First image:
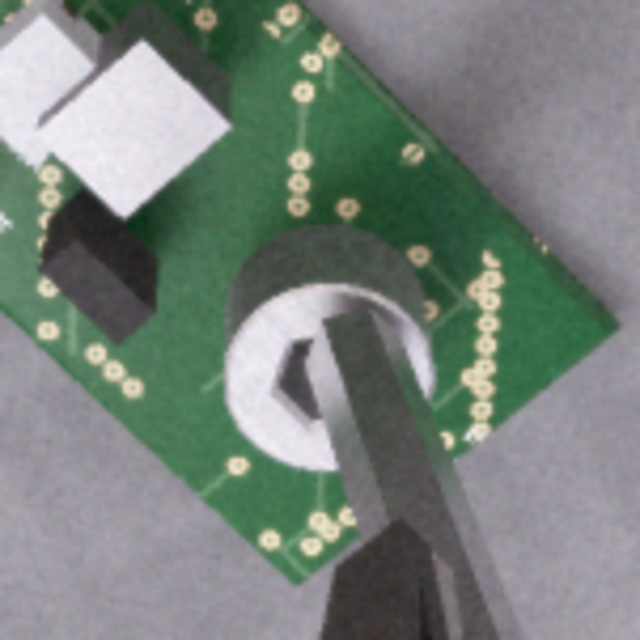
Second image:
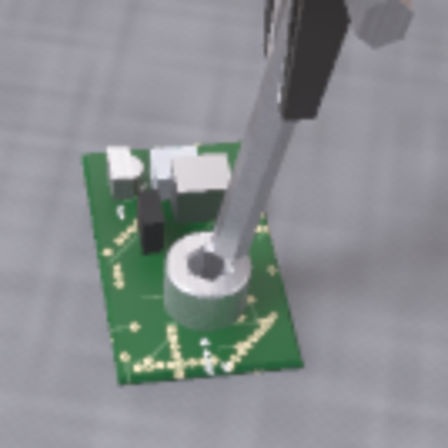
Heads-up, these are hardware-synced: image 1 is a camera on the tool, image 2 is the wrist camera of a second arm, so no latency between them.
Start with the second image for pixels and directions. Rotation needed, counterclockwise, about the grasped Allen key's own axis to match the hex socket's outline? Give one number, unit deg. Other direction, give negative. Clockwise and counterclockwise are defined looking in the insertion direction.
1
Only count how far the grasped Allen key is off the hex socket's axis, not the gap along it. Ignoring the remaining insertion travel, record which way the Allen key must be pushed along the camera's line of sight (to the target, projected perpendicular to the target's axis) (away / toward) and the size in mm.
Toward, 2.5 mm
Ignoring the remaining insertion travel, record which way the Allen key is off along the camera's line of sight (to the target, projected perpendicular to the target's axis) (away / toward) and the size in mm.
Away, 2.5 mm
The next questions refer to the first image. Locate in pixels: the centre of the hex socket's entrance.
[329, 381]
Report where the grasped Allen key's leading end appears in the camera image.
[352, 349]
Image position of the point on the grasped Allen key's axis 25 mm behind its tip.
[418, 531]
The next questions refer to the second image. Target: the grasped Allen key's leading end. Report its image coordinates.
[228, 248]
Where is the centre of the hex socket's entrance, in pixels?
[208, 263]
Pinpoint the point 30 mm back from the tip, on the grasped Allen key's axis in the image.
[275, 114]
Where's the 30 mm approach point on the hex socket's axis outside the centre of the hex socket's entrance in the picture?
[226, 128]
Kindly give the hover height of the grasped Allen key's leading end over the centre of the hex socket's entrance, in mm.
1.7 mm
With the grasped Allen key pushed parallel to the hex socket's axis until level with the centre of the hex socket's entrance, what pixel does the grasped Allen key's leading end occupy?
[227, 254]
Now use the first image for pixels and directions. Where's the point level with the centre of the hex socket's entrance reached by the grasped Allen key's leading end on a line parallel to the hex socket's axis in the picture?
[351, 337]
